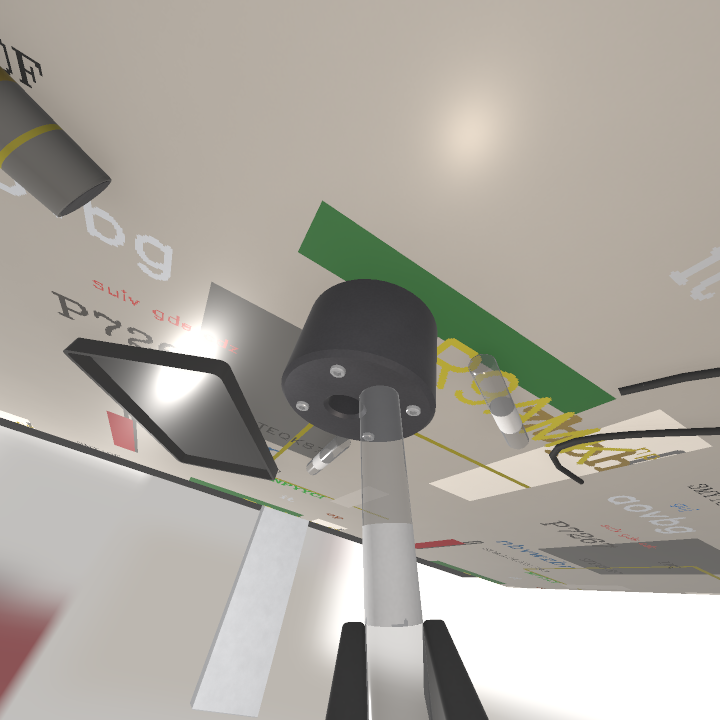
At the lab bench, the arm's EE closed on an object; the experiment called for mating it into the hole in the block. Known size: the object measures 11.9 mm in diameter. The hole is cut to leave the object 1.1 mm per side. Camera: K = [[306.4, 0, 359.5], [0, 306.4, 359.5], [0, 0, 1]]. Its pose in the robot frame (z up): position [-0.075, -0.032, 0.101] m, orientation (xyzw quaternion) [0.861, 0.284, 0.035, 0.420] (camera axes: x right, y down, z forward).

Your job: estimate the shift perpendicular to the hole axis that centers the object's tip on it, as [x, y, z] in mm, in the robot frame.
[1.4, -27.1, 0.0]
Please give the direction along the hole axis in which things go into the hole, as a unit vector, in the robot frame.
[0.00, 0.00, -1.00]
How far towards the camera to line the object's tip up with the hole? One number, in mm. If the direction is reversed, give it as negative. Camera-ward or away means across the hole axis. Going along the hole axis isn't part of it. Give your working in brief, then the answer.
Tip at (378, 394), hole at (344, 407)
Gap along the axis ≈ 8.0 mm
Pushed straight in, it lands at (382, 373)
Its miss has a component of 40.8 px towards the camera
Scale that way ≈ 1.62 px/mm
Offset = 40.8 / 1.62 = 25.2 mm
Final answer: -25.2
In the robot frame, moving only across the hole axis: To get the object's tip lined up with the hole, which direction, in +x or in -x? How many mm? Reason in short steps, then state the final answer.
Move right ≈ -10.2 mm, along [0.91, 0.42, 0.00]
Move away from the camera ≈ 25.1 mm, along [0.42, -0.91, 0.00]
x: -10.2 × 0.91 + 25.1 × 0.42 = 1.3 mm
Final answer: 1.3 mm +x
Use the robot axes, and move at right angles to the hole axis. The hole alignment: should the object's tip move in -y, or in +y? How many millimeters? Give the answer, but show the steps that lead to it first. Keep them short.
Move right ≈ -10.2 mm, along [0.91, 0.42, 0.00]
Move away from the camera ≈ 25.1 mm, along [0.42, -0.91, 0.00]
y: -10.2 × 0.42 + 25.1 × -0.91 = -27.1 mm
Final answer: 27.1 mm -y
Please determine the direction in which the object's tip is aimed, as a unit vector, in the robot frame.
[-0.24, 0.00, -0.97]
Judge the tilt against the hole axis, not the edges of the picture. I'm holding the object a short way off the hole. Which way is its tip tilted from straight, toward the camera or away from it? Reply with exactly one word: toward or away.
toward
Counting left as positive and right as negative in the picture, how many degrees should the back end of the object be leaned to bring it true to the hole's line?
12°
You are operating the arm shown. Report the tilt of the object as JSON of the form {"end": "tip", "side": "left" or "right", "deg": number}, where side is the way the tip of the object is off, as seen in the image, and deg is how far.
{"end": "tip", "side": "left", "deg": 12}
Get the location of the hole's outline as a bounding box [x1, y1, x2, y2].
[327, 397, 362, 417]
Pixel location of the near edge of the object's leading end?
(381, 385)
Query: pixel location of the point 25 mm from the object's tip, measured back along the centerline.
(384, 481)
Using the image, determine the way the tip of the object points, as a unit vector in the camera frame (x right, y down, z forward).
[-0.02, -0.83, 0.56]
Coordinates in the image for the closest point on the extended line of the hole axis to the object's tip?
(340, 426)
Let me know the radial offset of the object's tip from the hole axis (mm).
27.1
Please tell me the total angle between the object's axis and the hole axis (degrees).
14
